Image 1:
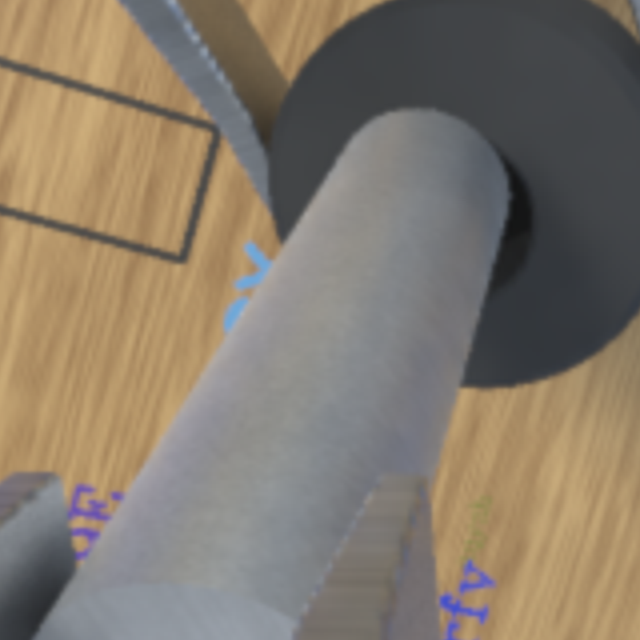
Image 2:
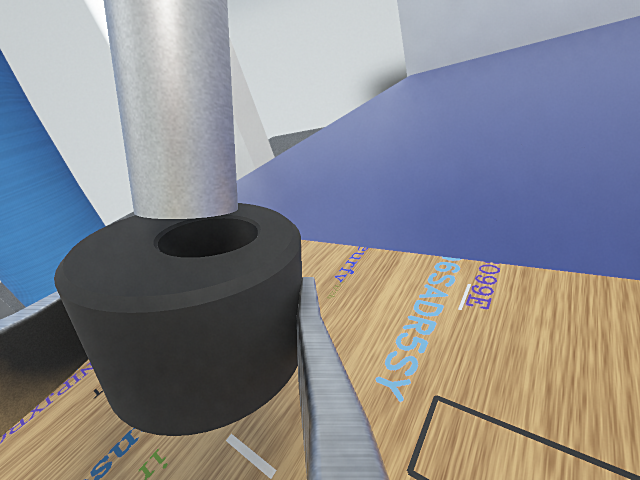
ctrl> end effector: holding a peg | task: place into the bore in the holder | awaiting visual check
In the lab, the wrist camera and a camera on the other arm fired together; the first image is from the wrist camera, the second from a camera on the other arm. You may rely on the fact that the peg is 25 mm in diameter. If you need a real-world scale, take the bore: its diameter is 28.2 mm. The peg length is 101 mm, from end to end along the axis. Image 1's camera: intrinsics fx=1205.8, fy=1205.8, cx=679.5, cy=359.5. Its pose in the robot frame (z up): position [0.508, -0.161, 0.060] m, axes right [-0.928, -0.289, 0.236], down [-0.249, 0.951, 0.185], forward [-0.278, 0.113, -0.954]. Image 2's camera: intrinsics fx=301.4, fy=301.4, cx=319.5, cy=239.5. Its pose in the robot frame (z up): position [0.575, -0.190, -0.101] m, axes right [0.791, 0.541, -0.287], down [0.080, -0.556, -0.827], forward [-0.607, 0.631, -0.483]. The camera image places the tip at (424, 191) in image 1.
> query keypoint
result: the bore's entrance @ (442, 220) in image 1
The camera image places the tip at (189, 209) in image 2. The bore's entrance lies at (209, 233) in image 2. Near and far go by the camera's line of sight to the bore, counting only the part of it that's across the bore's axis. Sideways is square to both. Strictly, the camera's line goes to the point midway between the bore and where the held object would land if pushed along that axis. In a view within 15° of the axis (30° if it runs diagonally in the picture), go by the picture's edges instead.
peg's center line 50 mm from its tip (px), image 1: (348, 363)
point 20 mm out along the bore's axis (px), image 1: (413, 253)
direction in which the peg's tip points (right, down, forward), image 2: [-0.02, 0.96, 0.27]
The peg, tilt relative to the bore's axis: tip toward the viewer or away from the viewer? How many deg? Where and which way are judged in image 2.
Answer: toward, 9°
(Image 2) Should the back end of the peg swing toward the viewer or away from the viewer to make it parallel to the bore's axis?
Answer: toward
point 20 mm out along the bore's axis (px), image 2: (197, 165)
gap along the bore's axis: 10 mm
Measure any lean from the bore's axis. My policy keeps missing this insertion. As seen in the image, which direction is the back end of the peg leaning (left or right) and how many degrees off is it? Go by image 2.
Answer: Right, 5 degrees
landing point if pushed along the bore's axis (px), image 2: (195, 242)
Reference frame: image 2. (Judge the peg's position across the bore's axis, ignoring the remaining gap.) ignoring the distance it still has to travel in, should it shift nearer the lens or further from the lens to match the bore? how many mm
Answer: further from the lens, 5 mm
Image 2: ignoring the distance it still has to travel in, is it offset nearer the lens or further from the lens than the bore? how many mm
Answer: nearer the lens, 5 mm
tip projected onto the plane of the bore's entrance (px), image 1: (437, 177)
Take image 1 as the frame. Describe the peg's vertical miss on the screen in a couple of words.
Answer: Too far up
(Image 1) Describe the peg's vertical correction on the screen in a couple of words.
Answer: Move it down
